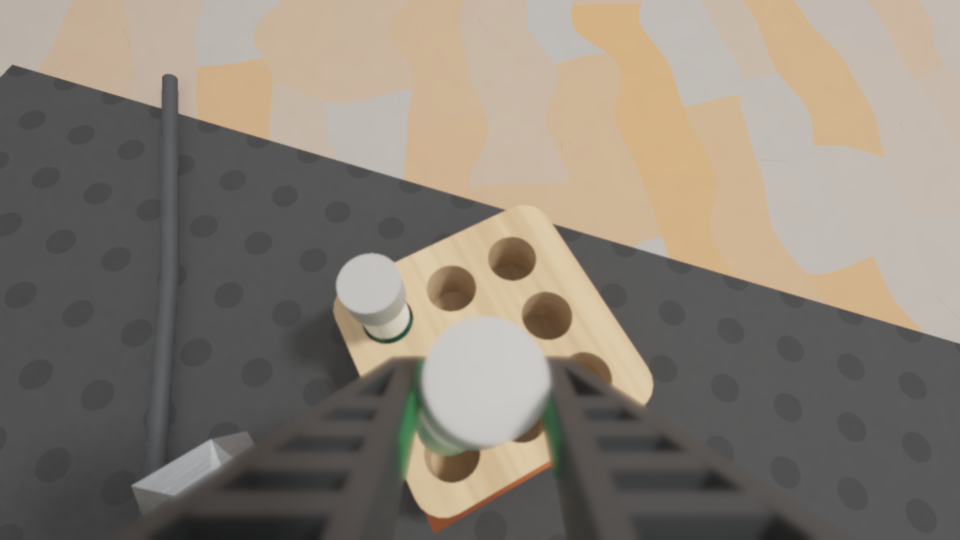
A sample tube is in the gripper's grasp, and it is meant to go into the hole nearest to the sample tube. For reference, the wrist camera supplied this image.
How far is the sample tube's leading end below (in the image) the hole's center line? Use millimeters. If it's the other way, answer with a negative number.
-3

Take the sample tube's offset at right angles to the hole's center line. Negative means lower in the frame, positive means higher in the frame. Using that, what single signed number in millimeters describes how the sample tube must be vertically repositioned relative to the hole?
-3 mm

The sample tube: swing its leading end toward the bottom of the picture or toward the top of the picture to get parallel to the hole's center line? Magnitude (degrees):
1° down

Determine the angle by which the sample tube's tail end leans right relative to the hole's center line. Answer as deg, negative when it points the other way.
9

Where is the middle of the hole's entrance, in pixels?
[452, 452]

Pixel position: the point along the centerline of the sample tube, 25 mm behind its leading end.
[461, 407]

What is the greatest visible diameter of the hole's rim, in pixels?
60

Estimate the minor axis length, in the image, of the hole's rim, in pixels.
56

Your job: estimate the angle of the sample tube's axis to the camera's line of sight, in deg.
8

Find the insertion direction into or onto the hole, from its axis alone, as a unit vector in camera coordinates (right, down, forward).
[0.00, 0.40, 0.92]

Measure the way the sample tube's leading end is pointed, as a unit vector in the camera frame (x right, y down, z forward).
[-0.16, 0.38, 0.91]

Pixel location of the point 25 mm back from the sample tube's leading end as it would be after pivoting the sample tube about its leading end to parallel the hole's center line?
[437, 404]

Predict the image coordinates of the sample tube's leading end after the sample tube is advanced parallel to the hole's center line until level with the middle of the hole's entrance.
[453, 438]

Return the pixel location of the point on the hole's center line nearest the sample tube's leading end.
[444, 440]
